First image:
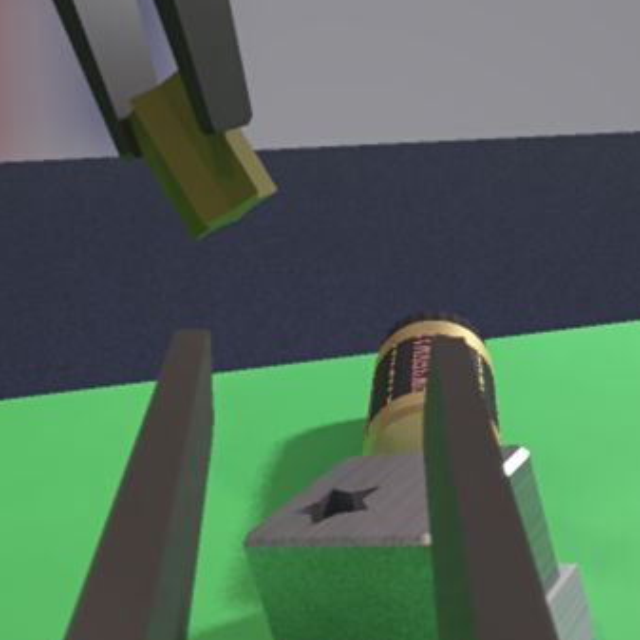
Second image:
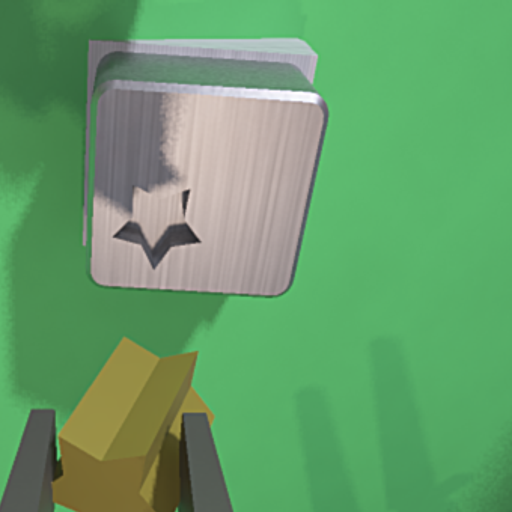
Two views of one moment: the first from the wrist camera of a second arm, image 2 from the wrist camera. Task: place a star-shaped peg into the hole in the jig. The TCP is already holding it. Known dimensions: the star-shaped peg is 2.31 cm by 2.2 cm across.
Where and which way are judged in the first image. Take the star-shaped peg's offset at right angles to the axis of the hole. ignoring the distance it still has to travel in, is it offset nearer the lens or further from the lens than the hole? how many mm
nearer the lens, 1 mm
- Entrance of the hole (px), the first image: (336, 504)
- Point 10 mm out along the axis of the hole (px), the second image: (159, 240)
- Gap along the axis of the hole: 76 mm
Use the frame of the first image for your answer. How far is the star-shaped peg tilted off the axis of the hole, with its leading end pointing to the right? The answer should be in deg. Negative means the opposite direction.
+14
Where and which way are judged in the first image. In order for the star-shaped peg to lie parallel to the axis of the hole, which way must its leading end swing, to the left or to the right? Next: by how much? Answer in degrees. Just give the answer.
Left, 14 deg
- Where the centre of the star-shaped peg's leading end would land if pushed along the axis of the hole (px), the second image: (150, 234)
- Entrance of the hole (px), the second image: (158, 225)
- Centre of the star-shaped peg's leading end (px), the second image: (158, 388)
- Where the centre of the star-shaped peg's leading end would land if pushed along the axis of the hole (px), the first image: (325, 509)
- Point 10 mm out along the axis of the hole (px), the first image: (324, 467)
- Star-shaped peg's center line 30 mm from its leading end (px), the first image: (167, 102)
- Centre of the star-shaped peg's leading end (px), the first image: (234, 213)
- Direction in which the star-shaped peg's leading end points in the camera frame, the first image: [0.52, 0.85, 0.04]
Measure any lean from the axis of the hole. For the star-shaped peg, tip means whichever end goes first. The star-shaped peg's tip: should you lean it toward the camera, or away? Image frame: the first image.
away
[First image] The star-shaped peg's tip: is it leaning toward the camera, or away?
toward
